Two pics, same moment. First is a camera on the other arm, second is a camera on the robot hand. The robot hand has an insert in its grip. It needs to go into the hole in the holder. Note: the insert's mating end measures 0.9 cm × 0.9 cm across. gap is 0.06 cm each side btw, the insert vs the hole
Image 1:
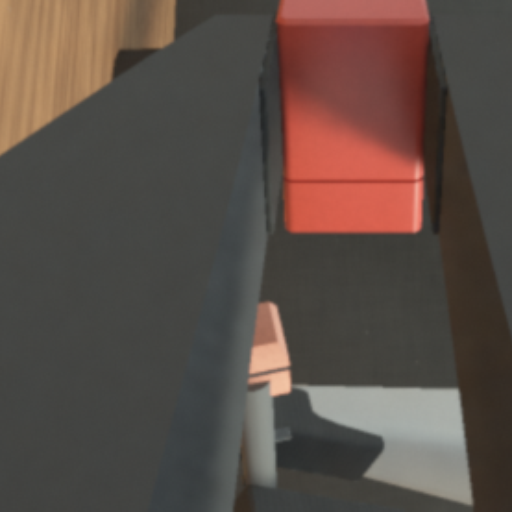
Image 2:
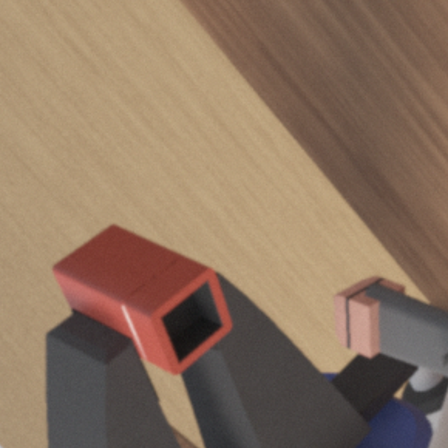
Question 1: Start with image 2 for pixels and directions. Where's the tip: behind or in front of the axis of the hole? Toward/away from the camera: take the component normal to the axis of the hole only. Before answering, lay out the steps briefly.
Image 2: tip at (348, 306), hole at (193, 322)
Image 1: tip at (246, 326), hole at (353, 192)
Let g be the gap along the axis, d the offset away from image 2's camera, and s the offset downward in image 2
s ≈ -13.1 mm
In image 2 it looks 20.2 mm out along the axis: 0.76 g + 0.65 d + 0.03 s = 20.2
In image 1 it looks -13.5 mm across the axis (right is positive): -0.58 d + 0.82 s = -13.5
Solving: g = 23.0 mm, d = 4.8 mm
Final answer: behind

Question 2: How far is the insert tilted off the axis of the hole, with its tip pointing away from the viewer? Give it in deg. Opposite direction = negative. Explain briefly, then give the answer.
If it were straight, the insert would be seen about 57° from end-on
It's seen about 54° from end-on
Its rear end leans 57 - 54 = 3° toward the viewer, so its tip points away from the viewer
Final answer: 3

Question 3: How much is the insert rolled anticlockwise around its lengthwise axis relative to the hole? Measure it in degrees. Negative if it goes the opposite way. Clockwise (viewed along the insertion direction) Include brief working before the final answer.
Across its tip, its midline runs from (347, 287) to (349, 324)
Matched to the hole, that would run from (344, 290) to (352, 322)
So it's rolled about 14° clockwise
Final answer: -14

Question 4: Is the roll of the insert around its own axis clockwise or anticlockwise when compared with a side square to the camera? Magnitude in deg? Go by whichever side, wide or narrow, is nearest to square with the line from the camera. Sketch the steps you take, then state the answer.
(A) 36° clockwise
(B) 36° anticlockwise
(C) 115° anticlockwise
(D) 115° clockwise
Across its tip, its midline runs from (347, 287) to (349, 324)
Square to the camera, that would run from (356, 286) to (341, 326)
So it's rolled about 36° anticlockwise
Final answer: B
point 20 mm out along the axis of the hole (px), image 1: (353, 329)
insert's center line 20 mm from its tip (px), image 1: (255, 430)
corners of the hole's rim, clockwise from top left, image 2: (161, 318), (207, 281), (222, 326), (179, 362)
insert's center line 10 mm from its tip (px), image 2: (397, 325)
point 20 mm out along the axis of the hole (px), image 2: (284, 366)
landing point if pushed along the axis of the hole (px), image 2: (244, 260)
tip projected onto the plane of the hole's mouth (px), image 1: (235, 174)
